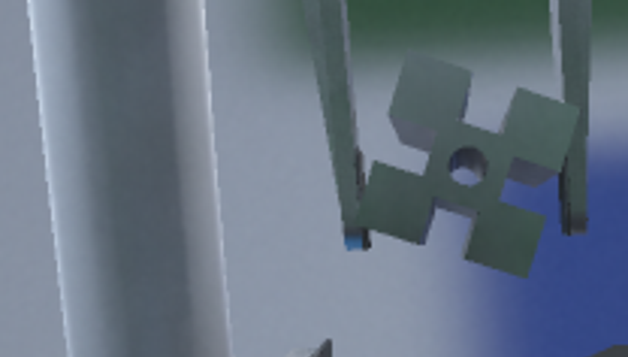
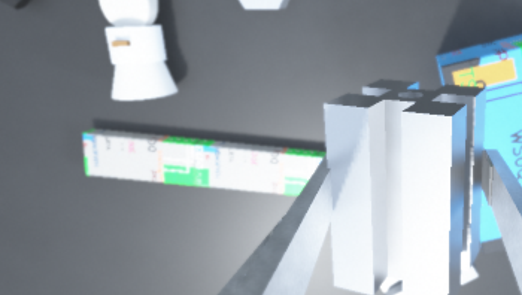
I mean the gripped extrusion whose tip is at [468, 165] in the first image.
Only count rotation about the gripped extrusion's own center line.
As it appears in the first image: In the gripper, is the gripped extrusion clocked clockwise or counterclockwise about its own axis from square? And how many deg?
Clockwise, 21.6 degrees

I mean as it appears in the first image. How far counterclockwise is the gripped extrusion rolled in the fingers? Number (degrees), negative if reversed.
-21.6

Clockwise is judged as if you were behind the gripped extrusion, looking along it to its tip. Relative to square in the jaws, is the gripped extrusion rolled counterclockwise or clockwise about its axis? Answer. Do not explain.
Counterclockwise
